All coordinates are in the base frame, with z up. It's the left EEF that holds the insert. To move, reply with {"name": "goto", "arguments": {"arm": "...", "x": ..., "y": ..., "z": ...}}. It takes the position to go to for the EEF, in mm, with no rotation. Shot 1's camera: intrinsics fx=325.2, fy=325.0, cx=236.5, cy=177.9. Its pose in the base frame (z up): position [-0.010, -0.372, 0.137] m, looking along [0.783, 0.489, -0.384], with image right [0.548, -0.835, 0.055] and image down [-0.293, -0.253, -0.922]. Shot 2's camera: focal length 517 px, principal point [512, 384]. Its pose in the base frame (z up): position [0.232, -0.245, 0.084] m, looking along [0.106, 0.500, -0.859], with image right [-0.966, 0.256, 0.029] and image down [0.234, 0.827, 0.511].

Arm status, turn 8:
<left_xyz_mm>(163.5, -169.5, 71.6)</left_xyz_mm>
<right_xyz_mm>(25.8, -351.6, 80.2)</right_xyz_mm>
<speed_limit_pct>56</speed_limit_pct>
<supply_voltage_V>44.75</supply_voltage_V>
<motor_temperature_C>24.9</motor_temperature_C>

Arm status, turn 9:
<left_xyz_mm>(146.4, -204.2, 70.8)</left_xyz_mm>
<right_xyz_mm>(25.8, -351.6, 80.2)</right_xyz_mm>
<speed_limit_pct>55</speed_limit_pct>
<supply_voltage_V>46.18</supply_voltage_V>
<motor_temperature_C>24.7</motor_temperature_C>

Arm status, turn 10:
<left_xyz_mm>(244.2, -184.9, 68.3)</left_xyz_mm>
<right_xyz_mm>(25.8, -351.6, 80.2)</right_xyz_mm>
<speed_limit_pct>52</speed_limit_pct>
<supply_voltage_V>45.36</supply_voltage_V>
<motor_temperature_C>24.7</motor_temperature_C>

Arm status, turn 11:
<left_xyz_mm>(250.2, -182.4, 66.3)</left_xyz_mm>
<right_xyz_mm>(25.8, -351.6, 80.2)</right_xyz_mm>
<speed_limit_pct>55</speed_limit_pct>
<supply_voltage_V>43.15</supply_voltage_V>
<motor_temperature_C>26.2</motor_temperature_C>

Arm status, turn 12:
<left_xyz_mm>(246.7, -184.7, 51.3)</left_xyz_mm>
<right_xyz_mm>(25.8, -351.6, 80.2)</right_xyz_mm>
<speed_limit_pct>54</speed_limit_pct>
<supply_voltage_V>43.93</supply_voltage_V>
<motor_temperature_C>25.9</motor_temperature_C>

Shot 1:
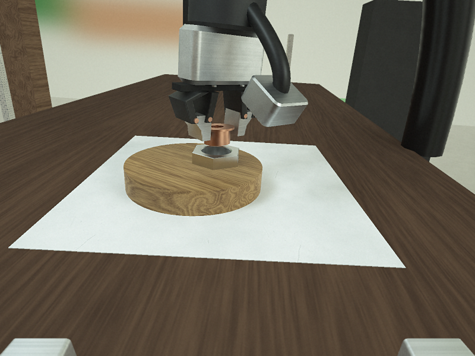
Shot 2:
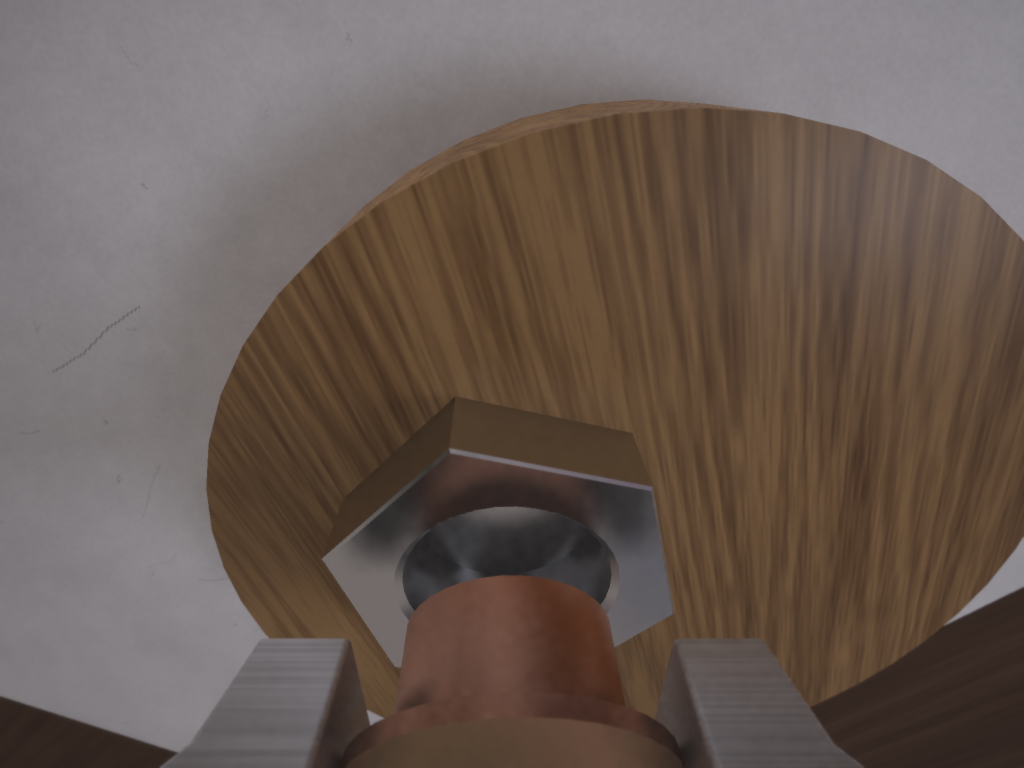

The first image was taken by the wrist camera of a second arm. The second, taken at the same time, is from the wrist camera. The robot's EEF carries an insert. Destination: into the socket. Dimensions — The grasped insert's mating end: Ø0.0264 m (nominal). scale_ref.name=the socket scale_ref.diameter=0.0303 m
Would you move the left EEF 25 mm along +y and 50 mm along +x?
{"name": "goto", "arguments": {"arm": "left", "x": 296.7, "y": -159.7, "z": 51.3}}

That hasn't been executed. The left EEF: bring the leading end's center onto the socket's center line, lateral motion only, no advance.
{"name": "goto", "arguments": {"arm": "left", "x": 246.9, "y": -184.1, "z": 51.3}}

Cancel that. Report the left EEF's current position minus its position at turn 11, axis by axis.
(-3.5, -2.3, -15.0)
